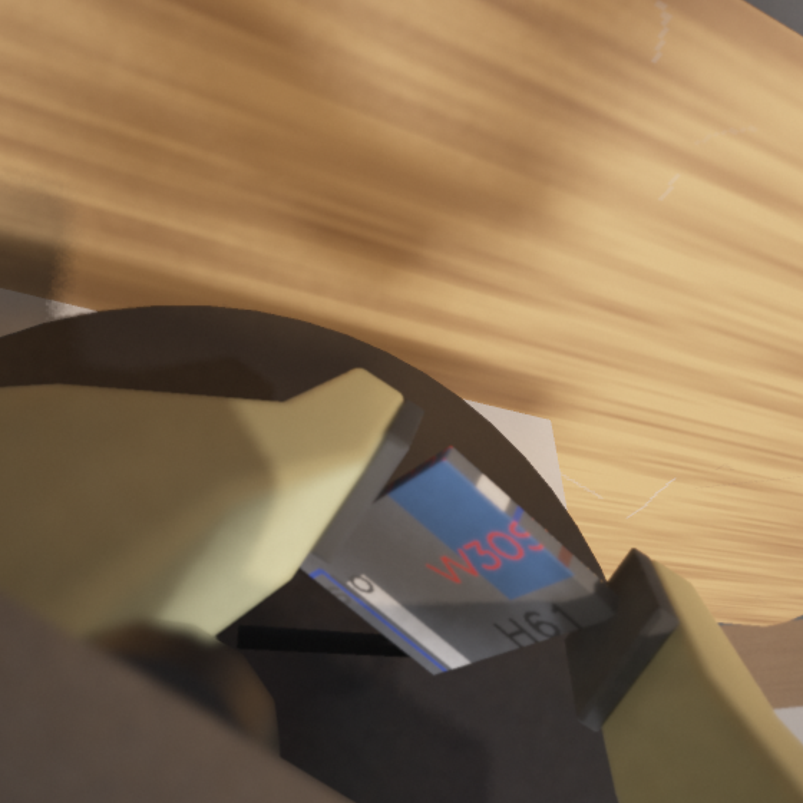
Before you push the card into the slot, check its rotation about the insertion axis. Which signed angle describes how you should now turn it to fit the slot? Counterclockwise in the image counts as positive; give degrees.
+30°

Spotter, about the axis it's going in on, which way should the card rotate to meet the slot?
Counterclockwise

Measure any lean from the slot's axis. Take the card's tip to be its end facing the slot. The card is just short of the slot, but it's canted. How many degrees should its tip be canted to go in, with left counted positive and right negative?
-7°

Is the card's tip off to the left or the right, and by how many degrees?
The left, 7°

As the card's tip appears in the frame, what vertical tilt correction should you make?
Tip tilted down

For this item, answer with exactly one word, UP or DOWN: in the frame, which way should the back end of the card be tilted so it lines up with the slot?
UP

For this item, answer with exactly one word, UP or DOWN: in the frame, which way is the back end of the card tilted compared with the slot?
DOWN

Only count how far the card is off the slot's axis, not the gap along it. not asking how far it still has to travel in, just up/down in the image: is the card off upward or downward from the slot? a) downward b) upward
b
